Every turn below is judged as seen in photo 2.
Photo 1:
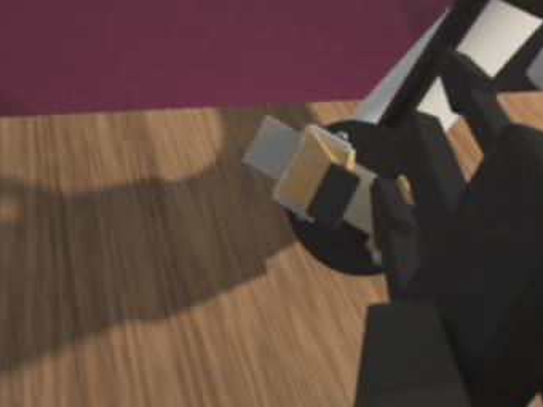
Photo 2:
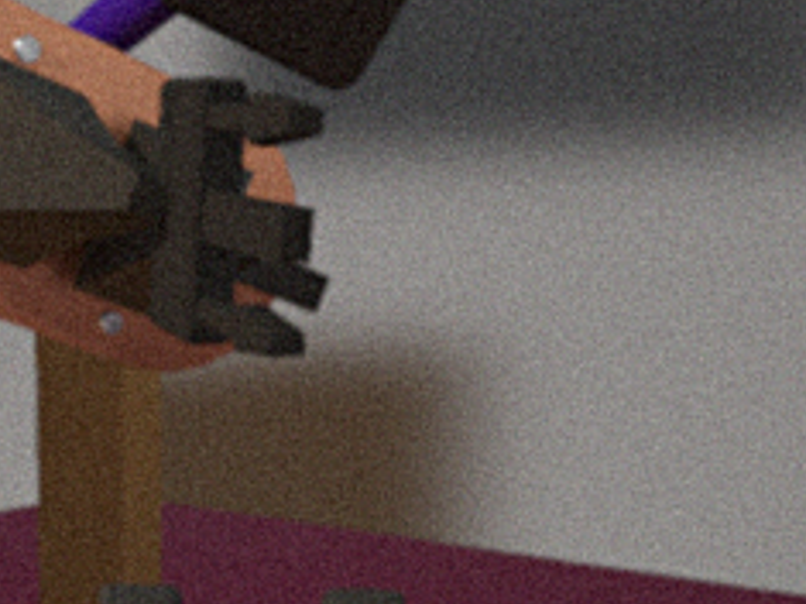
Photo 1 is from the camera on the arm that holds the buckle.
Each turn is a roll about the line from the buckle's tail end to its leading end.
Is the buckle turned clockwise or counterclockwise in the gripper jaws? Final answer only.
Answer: counterclockwise
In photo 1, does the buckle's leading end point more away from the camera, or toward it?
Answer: away
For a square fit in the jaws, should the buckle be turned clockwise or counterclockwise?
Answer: clockwise
